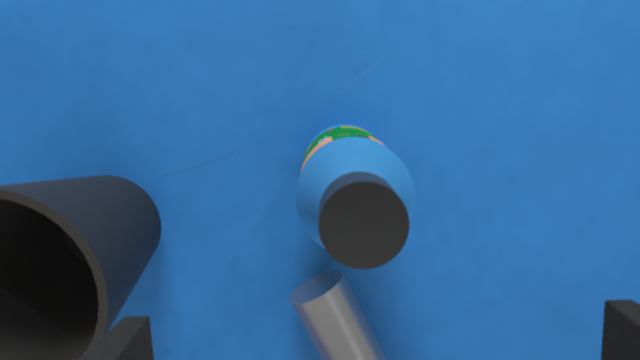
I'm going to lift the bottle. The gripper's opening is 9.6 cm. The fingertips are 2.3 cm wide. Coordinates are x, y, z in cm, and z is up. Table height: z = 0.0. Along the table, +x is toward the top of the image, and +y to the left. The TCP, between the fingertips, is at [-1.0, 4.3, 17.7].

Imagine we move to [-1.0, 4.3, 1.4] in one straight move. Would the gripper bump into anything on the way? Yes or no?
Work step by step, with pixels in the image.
Path of the gripper's tip: [377, 357] to [343, 197]
Height above the table: 17.7 cm to 1.4 cm
After 12.1 cm, the body of the gripper hits the bottle at [332, 257].
Answer: Yes

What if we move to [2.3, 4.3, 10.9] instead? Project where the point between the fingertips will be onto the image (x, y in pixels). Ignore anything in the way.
[356, 163]

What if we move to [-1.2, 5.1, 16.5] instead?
[338, 340]
